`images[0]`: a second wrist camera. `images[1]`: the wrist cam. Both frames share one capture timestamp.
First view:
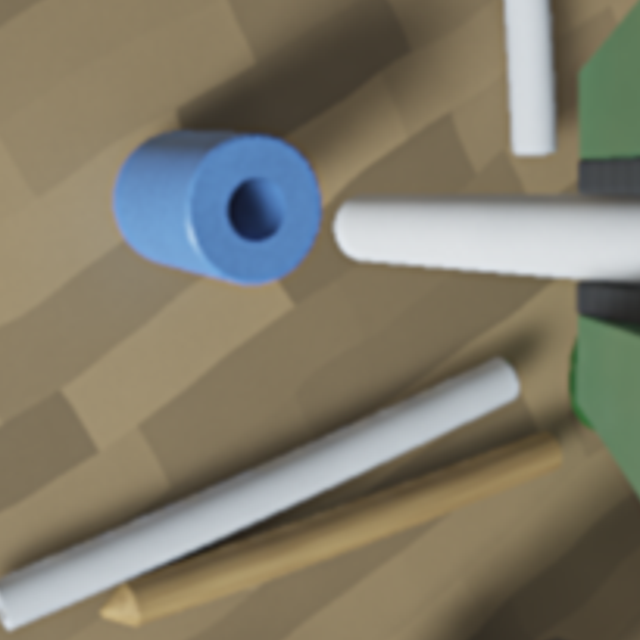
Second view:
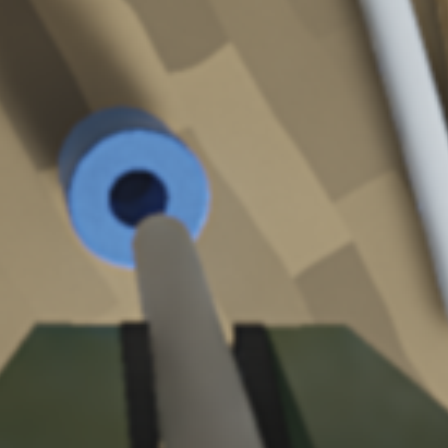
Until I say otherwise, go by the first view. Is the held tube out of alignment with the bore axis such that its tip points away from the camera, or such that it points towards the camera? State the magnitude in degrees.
Away, 3°
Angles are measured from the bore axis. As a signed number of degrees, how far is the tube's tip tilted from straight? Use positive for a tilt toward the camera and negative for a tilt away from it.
-3°
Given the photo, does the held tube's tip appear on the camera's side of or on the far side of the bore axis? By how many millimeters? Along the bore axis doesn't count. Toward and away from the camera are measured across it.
Camera's side, 0.4 mm
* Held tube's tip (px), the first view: [365, 226]
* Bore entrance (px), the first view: [256, 209]
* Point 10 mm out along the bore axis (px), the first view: [299, 216]
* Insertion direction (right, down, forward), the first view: [-0.45, -0.06, 0.89]
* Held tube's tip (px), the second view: [162, 244]
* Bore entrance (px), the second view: [138, 198]
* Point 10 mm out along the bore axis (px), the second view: [147, 214]
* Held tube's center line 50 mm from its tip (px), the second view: [205, 423]
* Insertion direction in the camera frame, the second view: [-0.07, -0.09, 0.99]
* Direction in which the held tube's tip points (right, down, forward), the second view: [-0.01, -0.13, 0.99]
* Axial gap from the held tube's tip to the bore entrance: 23.9 mm
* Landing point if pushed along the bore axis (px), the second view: [138, 202]
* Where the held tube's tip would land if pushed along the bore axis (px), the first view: [252, 209]
